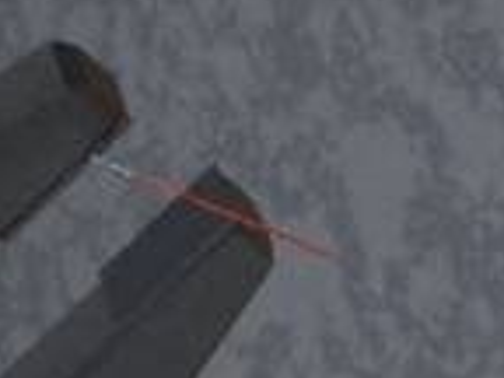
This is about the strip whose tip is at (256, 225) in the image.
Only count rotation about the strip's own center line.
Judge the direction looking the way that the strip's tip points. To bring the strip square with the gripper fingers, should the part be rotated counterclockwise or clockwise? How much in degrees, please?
16° counterclockwise

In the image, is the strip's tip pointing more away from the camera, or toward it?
toward

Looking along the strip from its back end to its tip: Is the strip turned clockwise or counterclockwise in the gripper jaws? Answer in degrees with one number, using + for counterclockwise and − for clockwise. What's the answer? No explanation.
-16
